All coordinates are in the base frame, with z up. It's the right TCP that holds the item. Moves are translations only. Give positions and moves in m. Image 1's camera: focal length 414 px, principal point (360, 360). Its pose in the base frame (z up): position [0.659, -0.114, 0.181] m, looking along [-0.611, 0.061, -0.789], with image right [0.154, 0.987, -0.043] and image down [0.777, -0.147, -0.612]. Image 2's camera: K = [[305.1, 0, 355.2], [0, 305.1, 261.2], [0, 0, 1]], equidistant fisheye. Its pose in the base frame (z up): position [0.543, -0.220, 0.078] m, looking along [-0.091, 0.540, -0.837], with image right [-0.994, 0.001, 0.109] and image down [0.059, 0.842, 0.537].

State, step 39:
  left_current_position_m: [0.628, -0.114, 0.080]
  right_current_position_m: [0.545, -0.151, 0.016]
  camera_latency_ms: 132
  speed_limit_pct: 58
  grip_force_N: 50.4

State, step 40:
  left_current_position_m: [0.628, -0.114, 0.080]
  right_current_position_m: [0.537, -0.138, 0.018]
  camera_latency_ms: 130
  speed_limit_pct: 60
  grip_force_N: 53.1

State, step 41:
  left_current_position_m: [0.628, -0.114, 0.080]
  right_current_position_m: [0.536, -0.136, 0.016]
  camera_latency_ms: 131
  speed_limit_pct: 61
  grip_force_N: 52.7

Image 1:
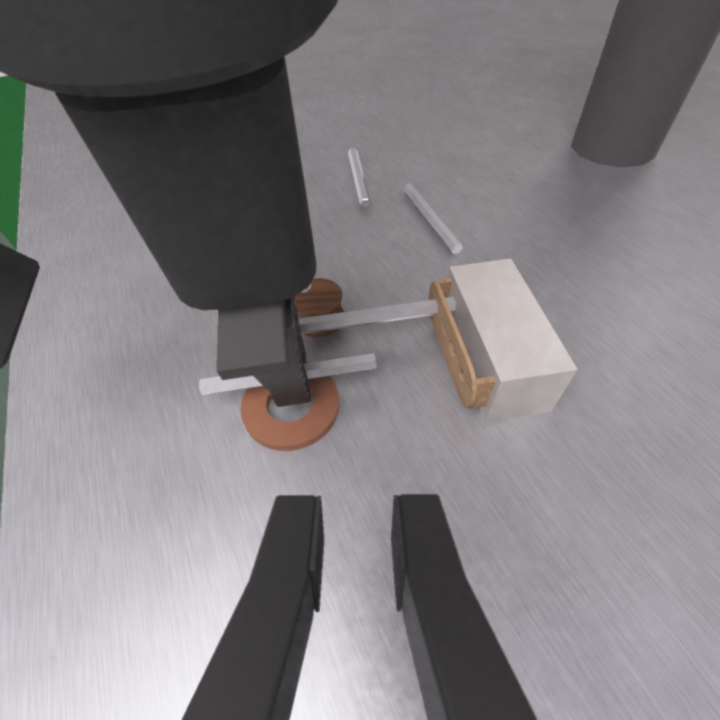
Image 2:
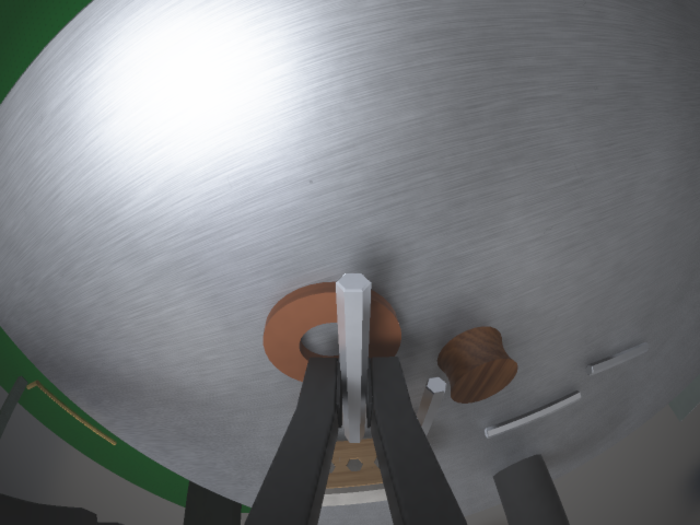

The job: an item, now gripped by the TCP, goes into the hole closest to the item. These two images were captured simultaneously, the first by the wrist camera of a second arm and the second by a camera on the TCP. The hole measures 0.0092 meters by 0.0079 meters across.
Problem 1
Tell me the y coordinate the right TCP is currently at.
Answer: -0.136
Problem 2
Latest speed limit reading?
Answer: 61%
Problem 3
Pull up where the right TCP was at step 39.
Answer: [0.545, -0.151, 0.016]
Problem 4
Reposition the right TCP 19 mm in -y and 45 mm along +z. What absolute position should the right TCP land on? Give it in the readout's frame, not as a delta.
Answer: [0.536, -0.155, 0.061]
